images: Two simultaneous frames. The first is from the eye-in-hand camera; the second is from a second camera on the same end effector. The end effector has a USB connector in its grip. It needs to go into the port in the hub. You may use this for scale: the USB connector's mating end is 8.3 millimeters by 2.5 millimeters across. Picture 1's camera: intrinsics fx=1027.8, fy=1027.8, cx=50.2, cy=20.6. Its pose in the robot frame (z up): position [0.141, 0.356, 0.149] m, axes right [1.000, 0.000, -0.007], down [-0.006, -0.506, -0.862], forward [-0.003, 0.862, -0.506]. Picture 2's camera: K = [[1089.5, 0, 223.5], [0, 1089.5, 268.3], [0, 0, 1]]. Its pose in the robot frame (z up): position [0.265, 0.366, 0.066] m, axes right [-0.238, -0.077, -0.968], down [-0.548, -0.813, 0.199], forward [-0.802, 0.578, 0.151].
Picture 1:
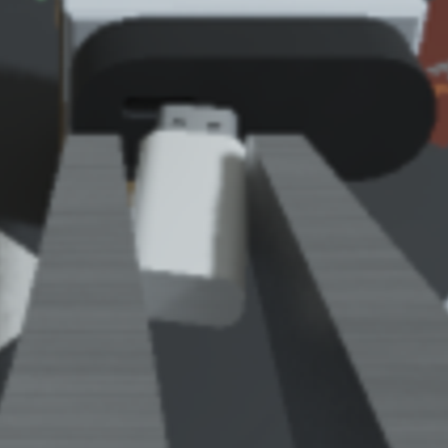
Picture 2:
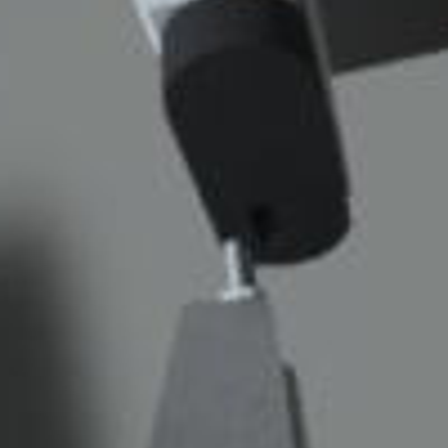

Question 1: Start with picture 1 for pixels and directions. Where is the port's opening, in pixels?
x=159, y=106
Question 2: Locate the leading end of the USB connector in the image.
x=197, y=115
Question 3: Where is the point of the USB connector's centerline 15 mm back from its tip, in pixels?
x=189, y=206
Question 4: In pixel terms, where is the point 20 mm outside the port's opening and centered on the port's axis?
x=178, y=226
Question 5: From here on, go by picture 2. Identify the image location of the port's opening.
x=264, y=225
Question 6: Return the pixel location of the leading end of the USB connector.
x=239, y=253
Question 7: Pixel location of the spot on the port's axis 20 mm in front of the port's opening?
x=281, y=357
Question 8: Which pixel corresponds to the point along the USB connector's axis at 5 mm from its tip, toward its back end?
x=244, y=290
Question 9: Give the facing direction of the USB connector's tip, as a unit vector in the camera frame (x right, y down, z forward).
[-0.11, -0.89, 0.43]
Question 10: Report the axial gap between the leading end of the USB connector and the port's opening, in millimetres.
6.1
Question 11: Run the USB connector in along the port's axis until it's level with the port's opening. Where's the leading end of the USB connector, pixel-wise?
x=235, y=215
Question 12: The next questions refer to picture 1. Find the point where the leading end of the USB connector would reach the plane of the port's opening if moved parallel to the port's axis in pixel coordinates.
x=190, y=83
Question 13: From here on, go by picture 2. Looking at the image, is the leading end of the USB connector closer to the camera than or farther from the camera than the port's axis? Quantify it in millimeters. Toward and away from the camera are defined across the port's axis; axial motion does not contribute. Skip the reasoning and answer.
2.8 mm closer
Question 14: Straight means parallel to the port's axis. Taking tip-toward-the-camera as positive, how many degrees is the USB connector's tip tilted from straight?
10 degrees
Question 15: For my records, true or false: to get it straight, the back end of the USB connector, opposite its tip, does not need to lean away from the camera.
True
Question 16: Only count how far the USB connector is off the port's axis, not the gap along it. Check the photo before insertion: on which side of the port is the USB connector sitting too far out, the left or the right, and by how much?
The left, 3.6 mm
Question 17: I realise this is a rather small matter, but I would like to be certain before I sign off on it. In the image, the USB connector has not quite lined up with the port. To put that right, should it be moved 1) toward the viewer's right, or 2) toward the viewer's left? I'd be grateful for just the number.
1
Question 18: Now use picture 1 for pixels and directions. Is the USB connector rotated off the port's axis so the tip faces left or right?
Right
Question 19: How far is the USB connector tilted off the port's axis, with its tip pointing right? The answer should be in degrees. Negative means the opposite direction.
+9
